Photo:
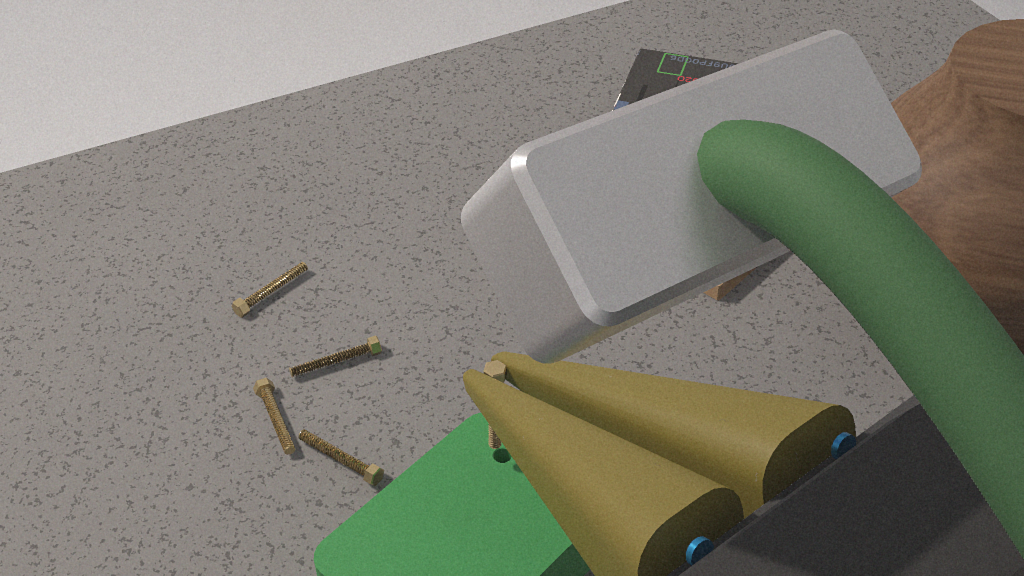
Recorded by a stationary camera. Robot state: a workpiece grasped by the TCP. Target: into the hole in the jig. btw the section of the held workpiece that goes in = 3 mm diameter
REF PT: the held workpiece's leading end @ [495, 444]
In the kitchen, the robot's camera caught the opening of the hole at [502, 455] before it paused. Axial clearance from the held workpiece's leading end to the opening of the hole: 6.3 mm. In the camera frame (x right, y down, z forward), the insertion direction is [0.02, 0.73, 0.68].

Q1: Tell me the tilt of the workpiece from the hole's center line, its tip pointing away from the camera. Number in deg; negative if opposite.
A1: -1
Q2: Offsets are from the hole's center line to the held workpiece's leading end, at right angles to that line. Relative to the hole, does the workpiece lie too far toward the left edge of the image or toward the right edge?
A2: It lies too far toward the left edge.
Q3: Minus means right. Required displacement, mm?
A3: -1.7 mm
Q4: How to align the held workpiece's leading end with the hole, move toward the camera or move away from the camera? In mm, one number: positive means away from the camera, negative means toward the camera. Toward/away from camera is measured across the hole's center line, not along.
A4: 2.0
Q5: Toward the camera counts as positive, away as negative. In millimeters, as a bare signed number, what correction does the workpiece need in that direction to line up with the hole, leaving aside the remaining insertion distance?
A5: -2.0
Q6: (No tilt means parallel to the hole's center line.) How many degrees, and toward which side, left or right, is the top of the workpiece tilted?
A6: 2 degrees, right
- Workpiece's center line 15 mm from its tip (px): [495, 399]
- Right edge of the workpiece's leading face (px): [501, 444]
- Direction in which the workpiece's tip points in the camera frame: [-0.01, 0.75, 0.66]
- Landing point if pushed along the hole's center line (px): [495, 462]
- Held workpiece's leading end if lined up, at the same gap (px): [502, 437]
